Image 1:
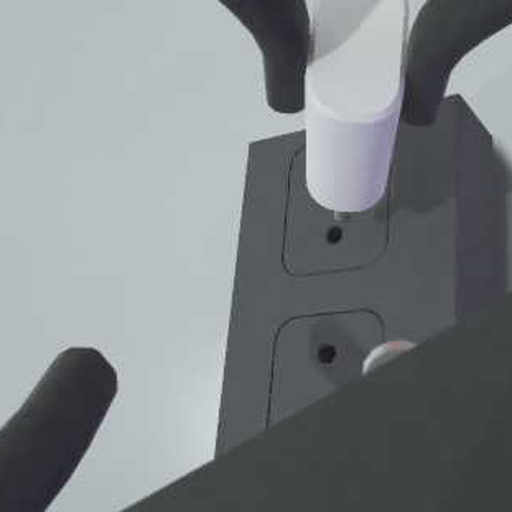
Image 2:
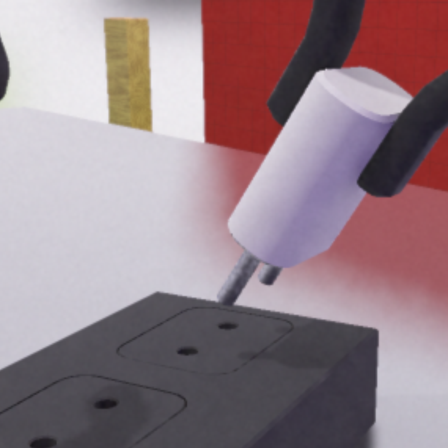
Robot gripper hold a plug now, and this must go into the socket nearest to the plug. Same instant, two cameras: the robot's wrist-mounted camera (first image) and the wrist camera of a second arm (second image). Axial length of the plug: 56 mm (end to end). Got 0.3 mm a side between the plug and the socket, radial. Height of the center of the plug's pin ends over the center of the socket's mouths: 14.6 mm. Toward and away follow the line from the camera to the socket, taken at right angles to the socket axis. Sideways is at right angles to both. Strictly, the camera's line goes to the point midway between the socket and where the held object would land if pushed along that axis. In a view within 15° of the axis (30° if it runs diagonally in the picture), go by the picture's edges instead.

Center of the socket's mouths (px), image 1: (336, 201)
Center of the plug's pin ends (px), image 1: (346, 180)
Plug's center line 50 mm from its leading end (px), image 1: (357, 60)
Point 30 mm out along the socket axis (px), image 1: (272, 153)
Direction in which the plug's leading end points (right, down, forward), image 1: [-0.07, 0.38, 0.92]
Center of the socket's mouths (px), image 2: (208, 337)
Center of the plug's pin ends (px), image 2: (245, 290)
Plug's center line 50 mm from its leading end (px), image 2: (358, 113)
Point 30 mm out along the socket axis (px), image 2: (206, 218)
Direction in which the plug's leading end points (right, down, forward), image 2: [-0.49, 0.75, 0.46]
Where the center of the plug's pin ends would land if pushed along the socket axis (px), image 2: (245, 348)
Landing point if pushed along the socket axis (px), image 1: (374, 203)

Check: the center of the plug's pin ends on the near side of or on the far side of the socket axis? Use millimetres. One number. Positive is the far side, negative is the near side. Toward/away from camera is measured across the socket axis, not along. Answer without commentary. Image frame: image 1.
-10.3

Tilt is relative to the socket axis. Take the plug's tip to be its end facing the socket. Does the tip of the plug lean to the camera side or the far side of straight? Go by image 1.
It leans to the far side, by 24°.

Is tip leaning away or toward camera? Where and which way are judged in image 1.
away

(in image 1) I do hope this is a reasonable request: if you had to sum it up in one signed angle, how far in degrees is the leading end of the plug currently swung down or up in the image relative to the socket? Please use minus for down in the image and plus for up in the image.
-21°

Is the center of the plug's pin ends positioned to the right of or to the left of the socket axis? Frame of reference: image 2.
Right

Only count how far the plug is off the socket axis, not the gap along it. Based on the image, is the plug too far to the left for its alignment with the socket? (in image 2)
No

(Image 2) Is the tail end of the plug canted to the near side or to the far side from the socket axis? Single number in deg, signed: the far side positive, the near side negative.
-16

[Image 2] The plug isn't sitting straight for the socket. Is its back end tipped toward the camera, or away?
Toward
